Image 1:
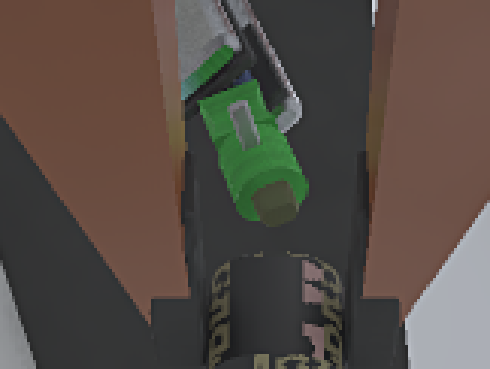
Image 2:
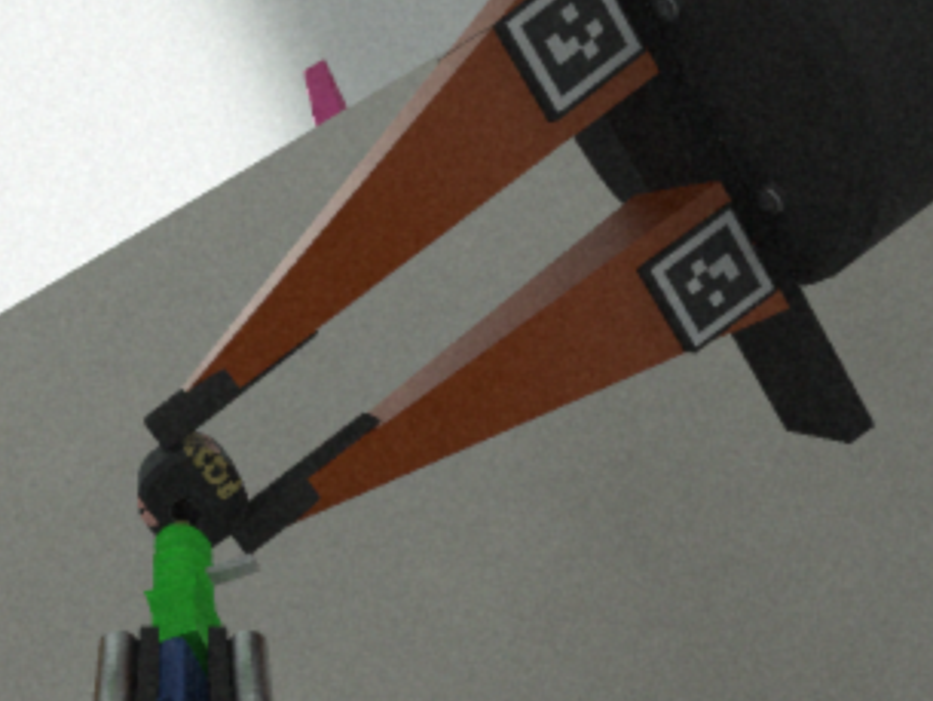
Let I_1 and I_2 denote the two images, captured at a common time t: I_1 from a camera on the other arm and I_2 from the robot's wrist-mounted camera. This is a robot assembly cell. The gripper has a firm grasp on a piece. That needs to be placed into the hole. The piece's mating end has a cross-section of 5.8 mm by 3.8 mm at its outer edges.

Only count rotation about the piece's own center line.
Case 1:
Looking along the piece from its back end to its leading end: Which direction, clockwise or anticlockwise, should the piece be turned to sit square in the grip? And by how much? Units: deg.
22.8° clockwise

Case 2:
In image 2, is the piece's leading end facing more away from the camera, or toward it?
away

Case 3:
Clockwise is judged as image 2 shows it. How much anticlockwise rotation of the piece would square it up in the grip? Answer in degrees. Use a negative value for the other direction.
-22.8
